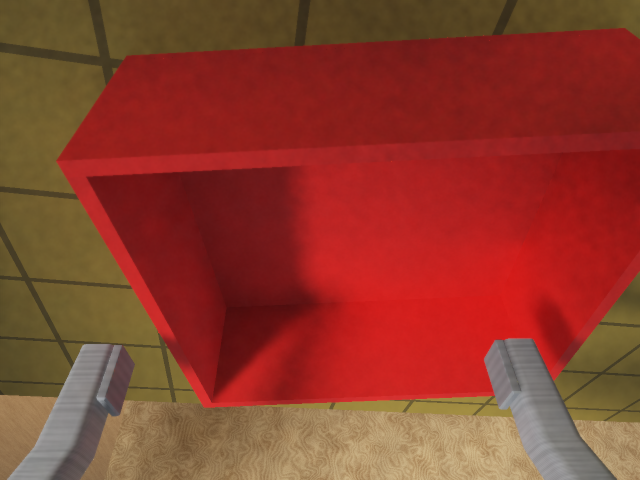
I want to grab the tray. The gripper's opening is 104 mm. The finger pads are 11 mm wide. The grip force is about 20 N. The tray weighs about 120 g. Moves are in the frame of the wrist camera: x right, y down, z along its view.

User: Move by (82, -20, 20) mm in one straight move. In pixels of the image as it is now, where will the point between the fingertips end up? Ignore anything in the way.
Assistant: (554, 276)

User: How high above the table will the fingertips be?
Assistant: 27 mm

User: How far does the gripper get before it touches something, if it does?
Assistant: About 22 mm
